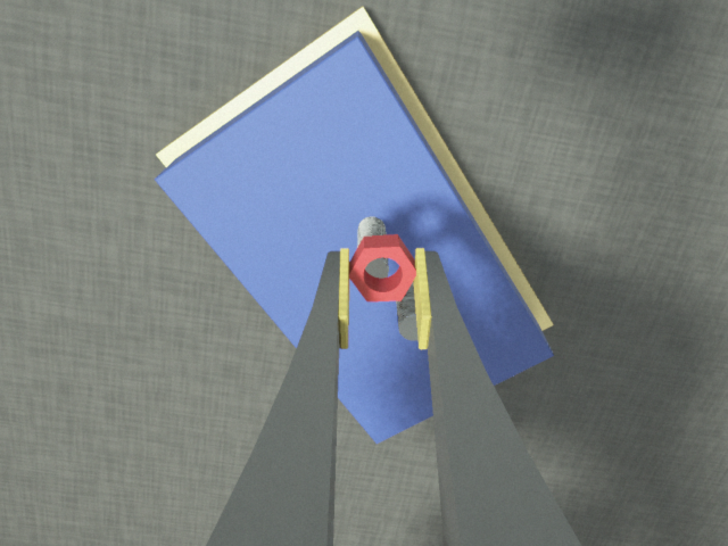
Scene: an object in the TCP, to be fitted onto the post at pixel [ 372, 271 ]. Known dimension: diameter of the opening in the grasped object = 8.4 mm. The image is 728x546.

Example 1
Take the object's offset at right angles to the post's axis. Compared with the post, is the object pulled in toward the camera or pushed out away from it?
Pulled in

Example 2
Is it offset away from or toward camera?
Toward

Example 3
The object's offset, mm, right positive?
2.2 mm
